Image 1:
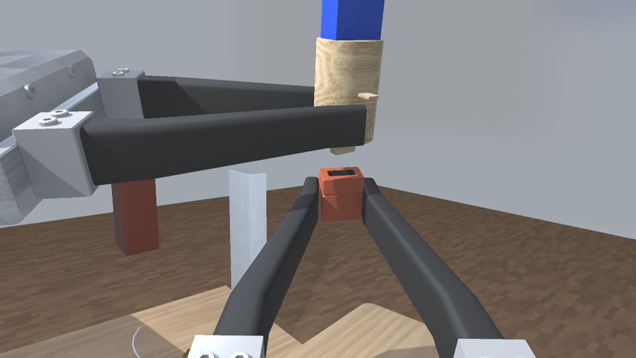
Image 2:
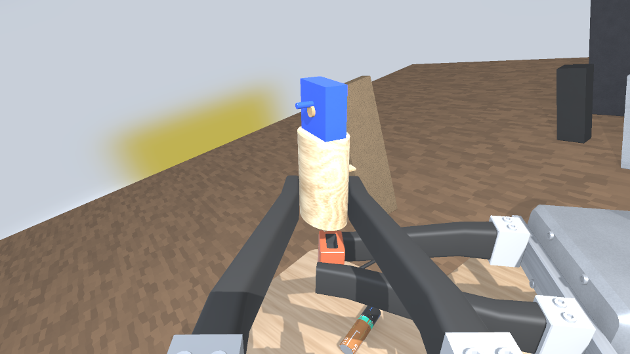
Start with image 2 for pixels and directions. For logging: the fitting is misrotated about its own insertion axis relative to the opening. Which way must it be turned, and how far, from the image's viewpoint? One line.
clockwise 26 degrees
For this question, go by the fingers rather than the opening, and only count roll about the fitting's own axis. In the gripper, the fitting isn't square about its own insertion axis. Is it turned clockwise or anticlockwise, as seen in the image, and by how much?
anticlockwise, 26°
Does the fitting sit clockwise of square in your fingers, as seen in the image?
No
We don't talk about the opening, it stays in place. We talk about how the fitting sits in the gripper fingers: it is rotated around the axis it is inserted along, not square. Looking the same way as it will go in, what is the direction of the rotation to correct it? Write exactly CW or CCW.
CW
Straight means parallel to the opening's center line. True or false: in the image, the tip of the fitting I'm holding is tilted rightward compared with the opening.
True
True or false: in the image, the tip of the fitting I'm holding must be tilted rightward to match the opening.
False
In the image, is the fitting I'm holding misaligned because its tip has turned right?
Yes
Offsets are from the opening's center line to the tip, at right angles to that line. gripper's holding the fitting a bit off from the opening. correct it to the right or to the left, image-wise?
to the right
